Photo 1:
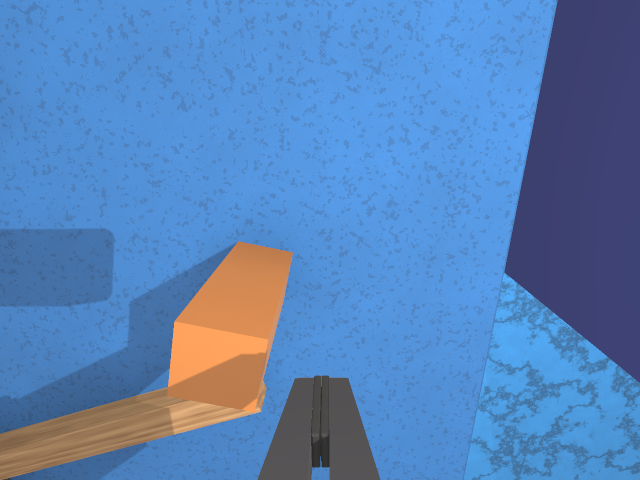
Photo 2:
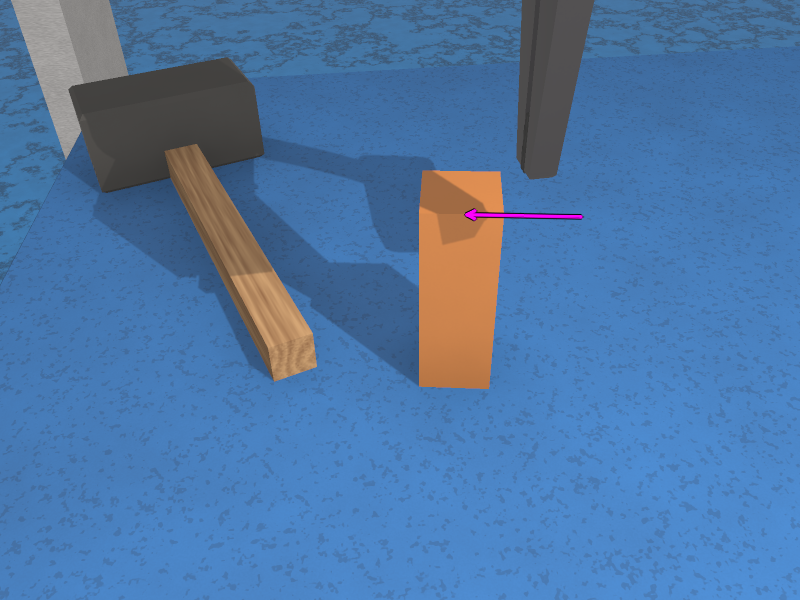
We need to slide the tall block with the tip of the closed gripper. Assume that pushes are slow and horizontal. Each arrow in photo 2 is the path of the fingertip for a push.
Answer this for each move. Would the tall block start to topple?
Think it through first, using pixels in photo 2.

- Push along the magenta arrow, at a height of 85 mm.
Center of mass: (457, 285)
Path: (581, 216) to (466, 214)
The push is 85 mm up, and the edge of the base is 16 mm past the center of mass.
Tipping takes table friction over about 0.2, and most tables have more.
Answer: Yes
